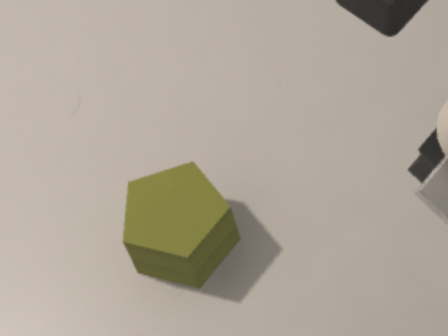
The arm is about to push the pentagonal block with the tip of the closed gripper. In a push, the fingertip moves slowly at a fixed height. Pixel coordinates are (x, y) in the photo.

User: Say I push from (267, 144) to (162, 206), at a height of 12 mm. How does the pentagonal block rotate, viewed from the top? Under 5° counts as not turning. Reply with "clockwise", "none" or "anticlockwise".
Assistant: anticlockwise
